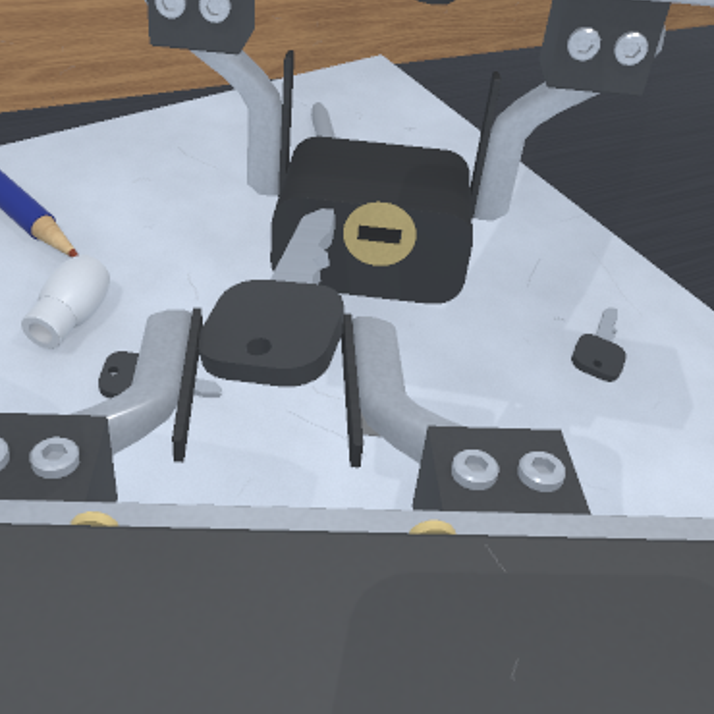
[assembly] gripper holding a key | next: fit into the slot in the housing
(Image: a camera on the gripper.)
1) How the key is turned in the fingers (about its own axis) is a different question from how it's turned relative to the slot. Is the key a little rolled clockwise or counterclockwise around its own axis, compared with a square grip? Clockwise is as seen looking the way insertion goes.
Counterclockwise
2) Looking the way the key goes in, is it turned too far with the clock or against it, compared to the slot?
Against it
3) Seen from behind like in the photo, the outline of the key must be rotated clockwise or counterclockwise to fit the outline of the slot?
clockwise
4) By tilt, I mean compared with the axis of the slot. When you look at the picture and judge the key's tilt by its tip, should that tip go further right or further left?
The tip should go further left.
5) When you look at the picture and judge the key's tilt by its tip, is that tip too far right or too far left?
The tip is too far right.
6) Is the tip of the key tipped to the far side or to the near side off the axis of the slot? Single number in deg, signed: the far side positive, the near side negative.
-5
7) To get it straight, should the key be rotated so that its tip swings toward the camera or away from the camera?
Away from the camera
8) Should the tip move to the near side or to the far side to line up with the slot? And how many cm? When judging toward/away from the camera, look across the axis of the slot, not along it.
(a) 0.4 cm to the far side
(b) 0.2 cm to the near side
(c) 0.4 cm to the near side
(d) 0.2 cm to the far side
a
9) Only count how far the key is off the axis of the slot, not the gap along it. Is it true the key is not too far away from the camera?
Yes
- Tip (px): (328, 215)
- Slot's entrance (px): (379, 234)
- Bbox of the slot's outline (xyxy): [357, 224, 402, 244]
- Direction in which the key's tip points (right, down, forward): [0.27, -0.66, 0.70]
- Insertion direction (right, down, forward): [0.12, -0.62, 0.77]
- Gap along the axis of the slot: 0.2 cm
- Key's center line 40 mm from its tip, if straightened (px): (299, 348)
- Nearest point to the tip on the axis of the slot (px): (378, 240)
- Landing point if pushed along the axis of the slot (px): (329, 209)
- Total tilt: 10°
